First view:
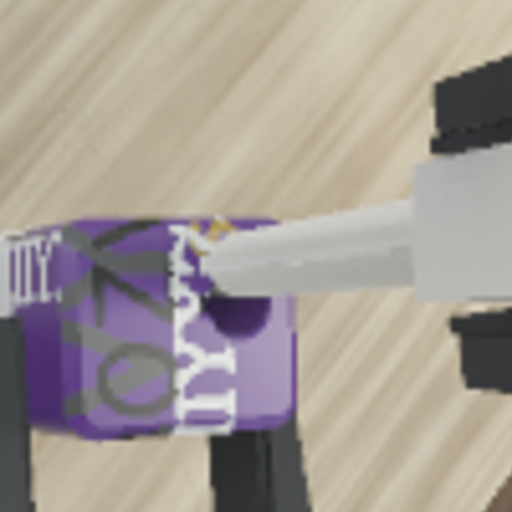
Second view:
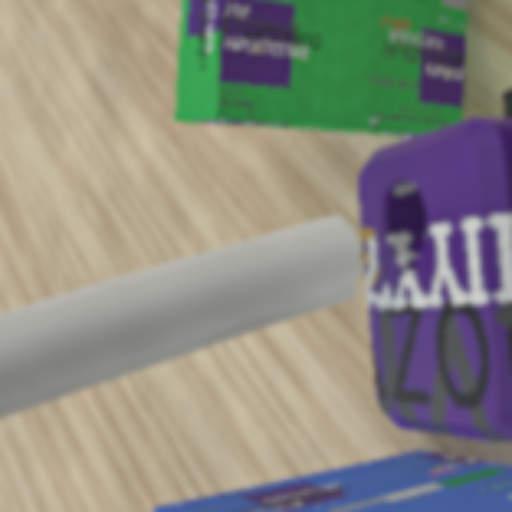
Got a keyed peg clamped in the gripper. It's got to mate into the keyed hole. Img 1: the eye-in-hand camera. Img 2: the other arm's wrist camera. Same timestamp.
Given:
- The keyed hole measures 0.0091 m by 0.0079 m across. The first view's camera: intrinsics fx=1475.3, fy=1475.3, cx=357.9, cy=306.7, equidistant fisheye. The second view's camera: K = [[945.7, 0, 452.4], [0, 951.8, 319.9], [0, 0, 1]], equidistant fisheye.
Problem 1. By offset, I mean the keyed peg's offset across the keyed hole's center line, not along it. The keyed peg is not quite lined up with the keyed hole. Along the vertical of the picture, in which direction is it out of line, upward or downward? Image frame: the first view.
Upward

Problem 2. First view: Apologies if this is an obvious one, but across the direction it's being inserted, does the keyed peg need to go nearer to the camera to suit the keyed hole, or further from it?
further

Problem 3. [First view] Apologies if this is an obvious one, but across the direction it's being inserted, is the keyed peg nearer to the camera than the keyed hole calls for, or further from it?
nearer

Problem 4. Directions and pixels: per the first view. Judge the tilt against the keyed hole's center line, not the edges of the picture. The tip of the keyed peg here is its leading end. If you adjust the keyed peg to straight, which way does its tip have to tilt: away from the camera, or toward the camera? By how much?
Toward the camera, 11 degrees
